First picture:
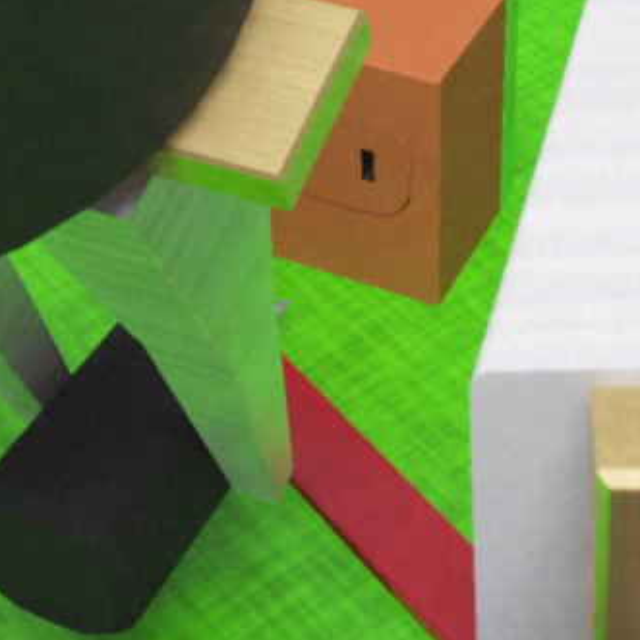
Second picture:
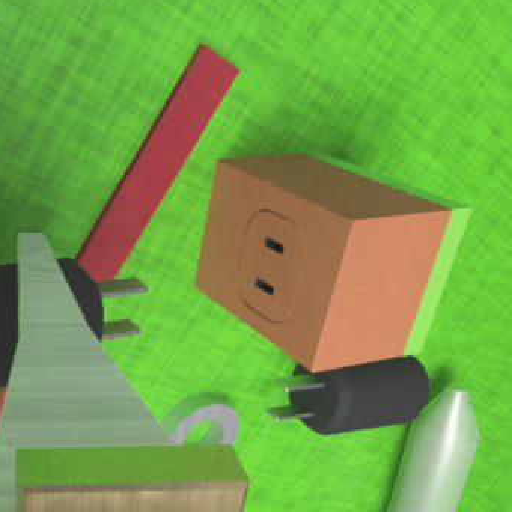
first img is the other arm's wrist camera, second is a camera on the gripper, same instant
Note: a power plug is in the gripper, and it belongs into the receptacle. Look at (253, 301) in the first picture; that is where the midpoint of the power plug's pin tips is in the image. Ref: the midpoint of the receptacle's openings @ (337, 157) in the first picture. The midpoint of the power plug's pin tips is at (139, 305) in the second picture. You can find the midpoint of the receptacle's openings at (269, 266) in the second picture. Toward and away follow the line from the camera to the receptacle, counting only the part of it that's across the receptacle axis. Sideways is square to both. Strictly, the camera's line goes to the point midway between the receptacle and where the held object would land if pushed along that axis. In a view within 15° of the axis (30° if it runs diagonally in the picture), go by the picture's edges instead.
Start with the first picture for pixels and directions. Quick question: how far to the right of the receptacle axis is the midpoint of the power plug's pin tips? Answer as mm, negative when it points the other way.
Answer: 3.9
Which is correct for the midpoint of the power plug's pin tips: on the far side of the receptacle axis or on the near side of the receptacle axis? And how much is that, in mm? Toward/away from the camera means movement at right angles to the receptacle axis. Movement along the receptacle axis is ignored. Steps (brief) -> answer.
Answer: The first picture: leading end at (253, 301), receptacle at (337, 157)
The second picture: leading end at (139, 305), receptacle at (269, 266)
Let g be the gap along the axis, d the offset away from the first picture's camera, and s the offset to the right in the first picture
s ≈ 3.9 mm
In the first picture it looks 27.9 mm out along the axis: 0.73 g + 0.68 d - 0.01 s = 27.9
In the second picture it looks 6.0 mm across the axis (down is positive): -0.85 d + 0.52 s = 6.0
Solving: g = 42.6 mm, d = -4.7 mm
=> Near side, 4.7 mm
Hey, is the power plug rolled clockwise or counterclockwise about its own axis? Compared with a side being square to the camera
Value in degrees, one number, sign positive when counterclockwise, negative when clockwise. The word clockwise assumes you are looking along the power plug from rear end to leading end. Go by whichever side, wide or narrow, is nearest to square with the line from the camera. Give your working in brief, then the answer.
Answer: Across its leading end, its midline runs from (216, 289) to (290, 313)
Square to the camera, that would run from (219, 275) to (286, 326)
So it's rolled about 28° counterclockwise
=> 28
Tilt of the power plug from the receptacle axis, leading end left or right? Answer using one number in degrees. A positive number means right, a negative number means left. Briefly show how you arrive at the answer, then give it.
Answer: Leading end at (253, 301)
50 mm back along its center line: (83, 521)
If it were straight, that would be at (83, 521)
The difference has a component of 0.7 px left
At about 6.85 px/mm, that's 0.7 / 6.85 = 0.1 mm
Its rear end leans asin(0.1 / 50) = 0° that way
=> 0
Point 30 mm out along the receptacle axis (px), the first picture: (260, 254)
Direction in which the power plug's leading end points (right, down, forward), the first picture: [0.37, -0.53, 0.76]
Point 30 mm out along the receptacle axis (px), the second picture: (178, 278)
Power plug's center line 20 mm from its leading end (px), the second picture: (71, 315)
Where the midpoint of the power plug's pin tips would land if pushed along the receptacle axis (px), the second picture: (269, 287)
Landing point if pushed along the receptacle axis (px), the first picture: (364, 156)
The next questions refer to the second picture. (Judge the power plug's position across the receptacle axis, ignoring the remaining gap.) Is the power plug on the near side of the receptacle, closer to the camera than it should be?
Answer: No
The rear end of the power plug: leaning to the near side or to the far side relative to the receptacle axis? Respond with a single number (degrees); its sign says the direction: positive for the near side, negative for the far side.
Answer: 0
